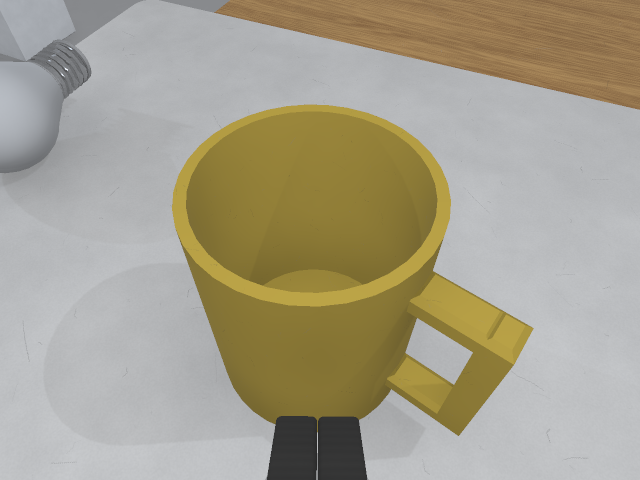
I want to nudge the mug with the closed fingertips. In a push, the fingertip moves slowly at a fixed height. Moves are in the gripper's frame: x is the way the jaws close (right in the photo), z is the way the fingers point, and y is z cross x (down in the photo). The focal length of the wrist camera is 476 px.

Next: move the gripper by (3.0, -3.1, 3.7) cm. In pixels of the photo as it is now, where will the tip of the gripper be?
(415, 275)

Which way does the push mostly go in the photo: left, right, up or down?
up

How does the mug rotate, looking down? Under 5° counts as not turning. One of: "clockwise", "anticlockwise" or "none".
anticlockwise

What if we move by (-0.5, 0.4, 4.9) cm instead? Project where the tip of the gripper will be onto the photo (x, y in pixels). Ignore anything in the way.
(303, 362)

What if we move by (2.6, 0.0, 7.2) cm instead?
(382, 328)
